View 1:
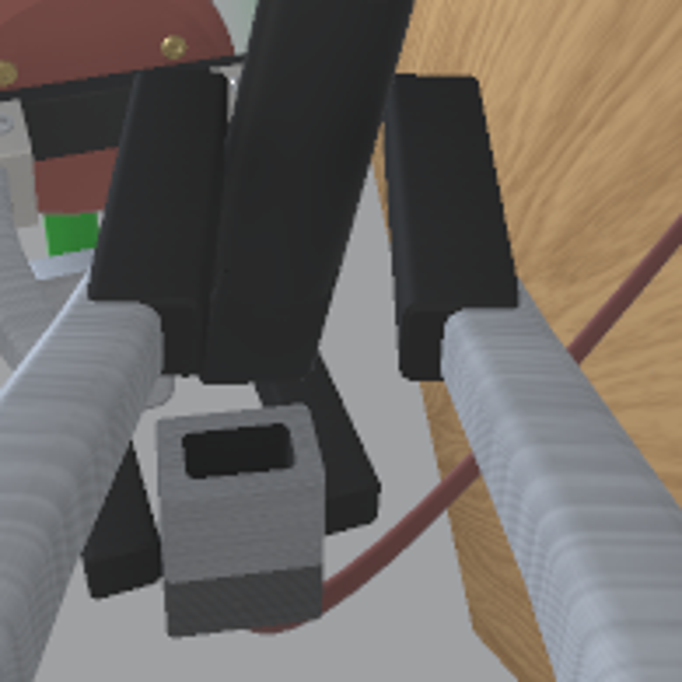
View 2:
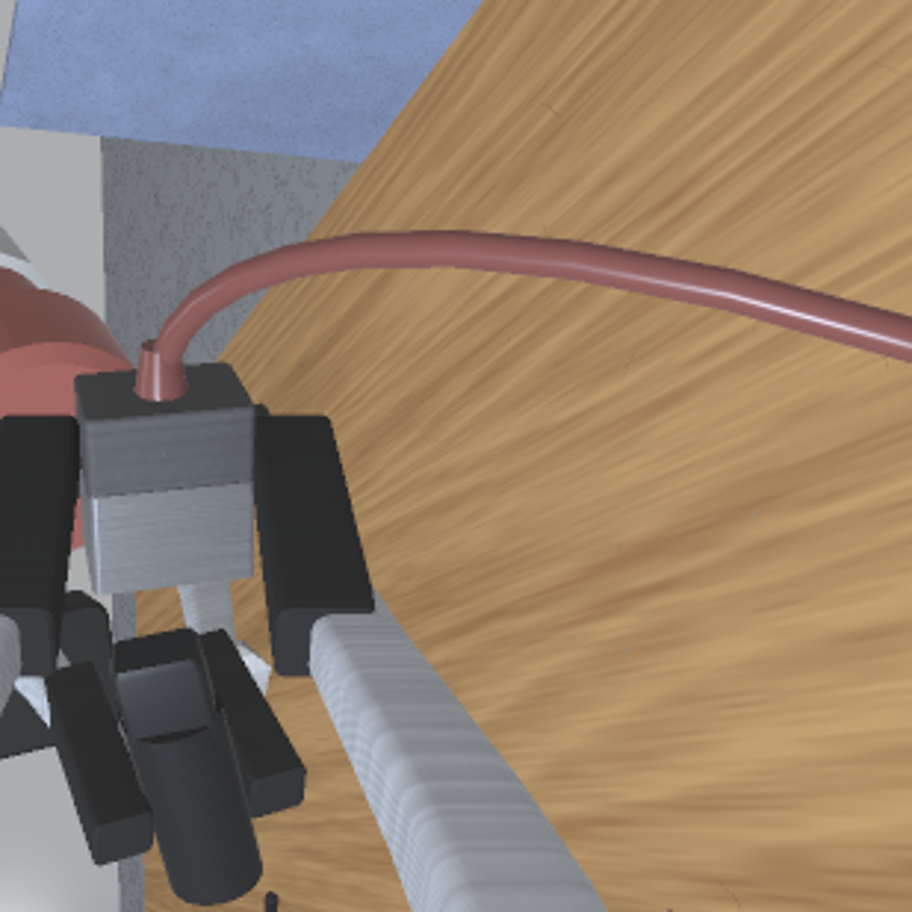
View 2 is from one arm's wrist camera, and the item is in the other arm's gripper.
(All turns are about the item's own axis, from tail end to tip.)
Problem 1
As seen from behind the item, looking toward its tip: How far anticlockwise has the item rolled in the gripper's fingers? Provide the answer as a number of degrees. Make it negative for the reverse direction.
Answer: 18
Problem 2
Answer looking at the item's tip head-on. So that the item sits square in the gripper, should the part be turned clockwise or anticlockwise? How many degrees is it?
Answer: Anticlockwise, 18 degrees
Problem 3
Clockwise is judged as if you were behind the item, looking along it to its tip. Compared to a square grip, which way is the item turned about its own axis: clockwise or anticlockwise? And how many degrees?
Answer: Anticlockwise, 18 degrees
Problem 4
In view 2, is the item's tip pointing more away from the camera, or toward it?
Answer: Toward
